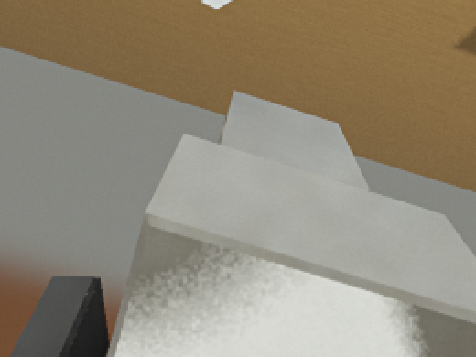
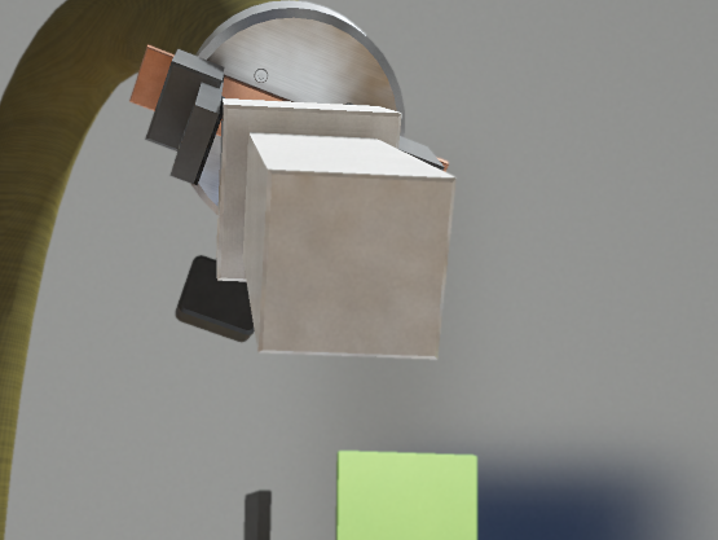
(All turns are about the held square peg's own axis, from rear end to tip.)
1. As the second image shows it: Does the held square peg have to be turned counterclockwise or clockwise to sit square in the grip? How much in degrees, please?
Clockwise, 18°
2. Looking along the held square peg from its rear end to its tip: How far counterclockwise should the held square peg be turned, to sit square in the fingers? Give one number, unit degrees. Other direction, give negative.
18
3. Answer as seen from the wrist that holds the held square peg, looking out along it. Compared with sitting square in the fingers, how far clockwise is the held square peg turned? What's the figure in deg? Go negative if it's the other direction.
18
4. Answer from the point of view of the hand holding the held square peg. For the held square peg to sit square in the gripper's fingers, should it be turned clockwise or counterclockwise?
Counterclockwise
